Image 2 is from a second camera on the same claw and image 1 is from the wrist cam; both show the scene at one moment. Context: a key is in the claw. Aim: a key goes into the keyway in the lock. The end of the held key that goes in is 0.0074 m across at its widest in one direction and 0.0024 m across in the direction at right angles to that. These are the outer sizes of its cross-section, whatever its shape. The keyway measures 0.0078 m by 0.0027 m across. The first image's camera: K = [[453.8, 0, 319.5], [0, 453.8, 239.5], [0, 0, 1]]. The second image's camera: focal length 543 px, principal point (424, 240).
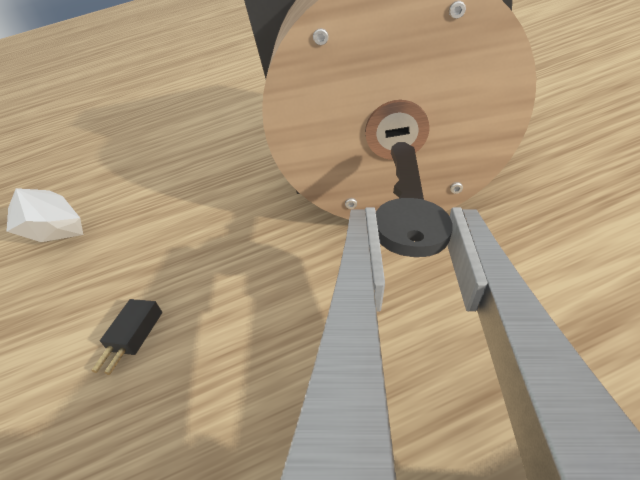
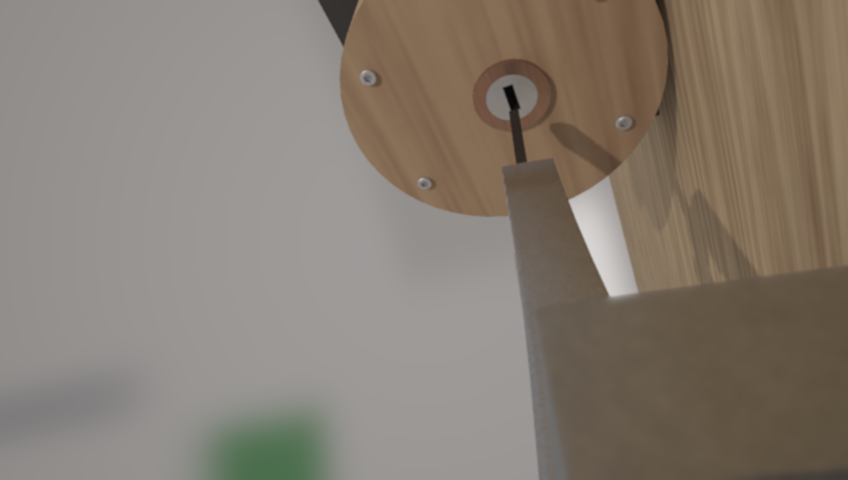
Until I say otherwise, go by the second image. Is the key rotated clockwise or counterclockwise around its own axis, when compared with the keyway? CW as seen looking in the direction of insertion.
clockwise
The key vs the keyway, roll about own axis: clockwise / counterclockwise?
clockwise
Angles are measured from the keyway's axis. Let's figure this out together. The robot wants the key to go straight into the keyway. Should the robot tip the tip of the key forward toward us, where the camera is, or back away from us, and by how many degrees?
Back away from us, 3 degrees.
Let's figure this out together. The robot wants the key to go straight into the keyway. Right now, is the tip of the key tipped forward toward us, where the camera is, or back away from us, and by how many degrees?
Forward toward us, 3 degrees.
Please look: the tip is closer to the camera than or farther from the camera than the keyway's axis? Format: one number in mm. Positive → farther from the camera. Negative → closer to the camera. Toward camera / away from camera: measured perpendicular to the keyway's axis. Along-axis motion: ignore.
-0.1
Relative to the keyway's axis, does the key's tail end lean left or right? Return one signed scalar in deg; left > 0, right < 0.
-1
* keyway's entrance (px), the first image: (397, 132)
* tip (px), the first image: (400, 145)
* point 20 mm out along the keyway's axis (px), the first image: (405, 165)
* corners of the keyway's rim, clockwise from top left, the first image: (384, 130), (409, 126), (409, 134), (385, 138)
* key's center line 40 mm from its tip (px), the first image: (412, 229)
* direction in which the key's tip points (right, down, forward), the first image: [0.06, -0.66, 0.75]
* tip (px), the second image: (514, 115)
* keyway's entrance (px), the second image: (511, 98)
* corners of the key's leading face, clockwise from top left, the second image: (508, 112), (518, 111), (519, 118), (509, 119)
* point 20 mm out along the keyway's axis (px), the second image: (517, 141)
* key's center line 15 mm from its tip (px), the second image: (519, 153)
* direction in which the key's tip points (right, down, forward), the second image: [0.02, -0.74, 0.67]
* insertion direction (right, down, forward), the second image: [0.05, -0.70, 0.71]
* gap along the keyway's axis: 8.5 mm
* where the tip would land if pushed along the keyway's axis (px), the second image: (511, 97)
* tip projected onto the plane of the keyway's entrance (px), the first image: (397, 132)
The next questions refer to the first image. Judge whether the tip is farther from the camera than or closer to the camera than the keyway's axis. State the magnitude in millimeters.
0.0 mm
